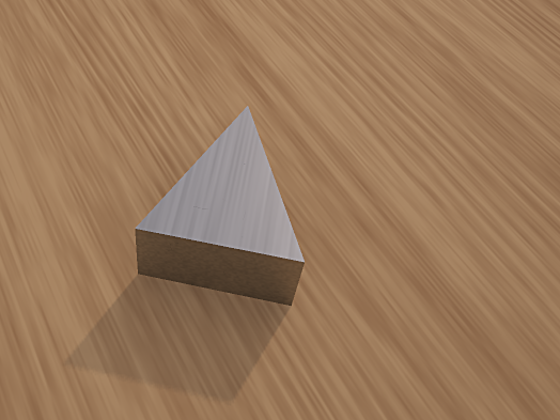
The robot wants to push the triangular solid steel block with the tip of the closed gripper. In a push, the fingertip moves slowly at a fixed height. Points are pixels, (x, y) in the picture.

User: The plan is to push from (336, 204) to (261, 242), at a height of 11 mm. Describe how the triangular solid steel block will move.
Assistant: It slides, and turns clockwise by about 20° (seen from above).
